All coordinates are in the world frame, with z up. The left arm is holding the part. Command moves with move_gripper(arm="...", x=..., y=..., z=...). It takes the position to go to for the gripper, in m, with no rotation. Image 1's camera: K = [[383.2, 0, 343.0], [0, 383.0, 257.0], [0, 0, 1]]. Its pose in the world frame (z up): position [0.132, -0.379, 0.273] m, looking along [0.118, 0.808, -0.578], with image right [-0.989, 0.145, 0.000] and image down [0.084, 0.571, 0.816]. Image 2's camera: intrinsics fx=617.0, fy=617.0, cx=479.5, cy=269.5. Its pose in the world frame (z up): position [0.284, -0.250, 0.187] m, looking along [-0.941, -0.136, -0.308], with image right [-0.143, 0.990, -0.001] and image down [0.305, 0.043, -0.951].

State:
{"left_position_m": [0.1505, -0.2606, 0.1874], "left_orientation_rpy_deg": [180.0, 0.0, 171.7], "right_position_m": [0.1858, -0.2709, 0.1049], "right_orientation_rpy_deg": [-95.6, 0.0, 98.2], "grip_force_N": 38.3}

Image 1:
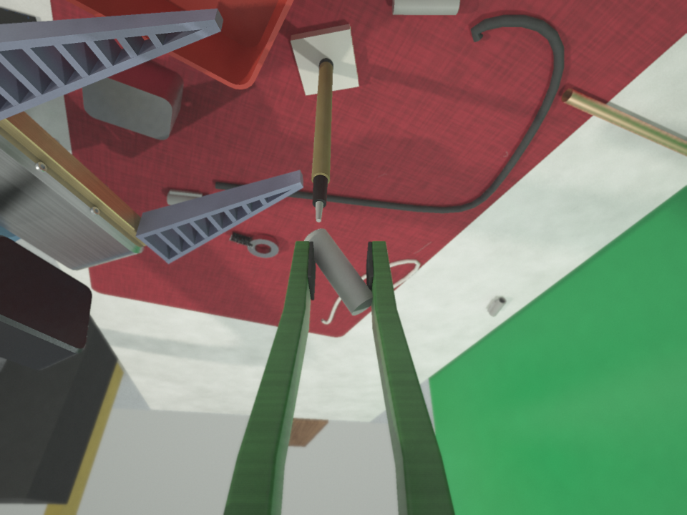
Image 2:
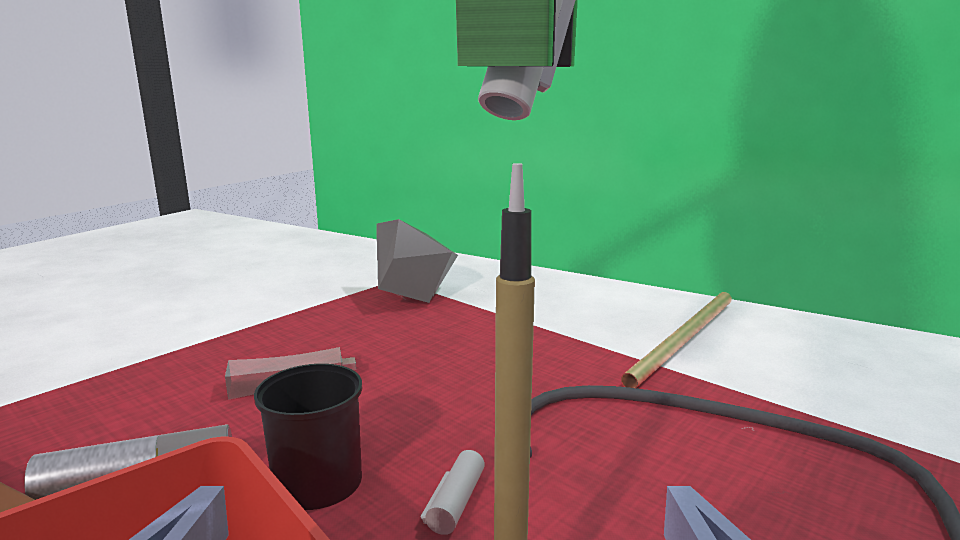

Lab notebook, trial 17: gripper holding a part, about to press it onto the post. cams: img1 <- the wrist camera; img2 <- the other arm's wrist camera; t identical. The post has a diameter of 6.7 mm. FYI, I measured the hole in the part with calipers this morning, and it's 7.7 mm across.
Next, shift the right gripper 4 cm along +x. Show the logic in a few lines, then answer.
Now at [0.1858, -0.2709, 0.1049]
Move by [0.0400, 0.0000, 0.0000]
x: 0.1858 + 0.0400 = 0.2258
y: -0.2709 + 0.0000 = -0.2709
z: 0.1049 + 0.0000 = 0.1049
=> move_gripper(arm="right", x=0.2258, y=-0.2709, z=0.1049)
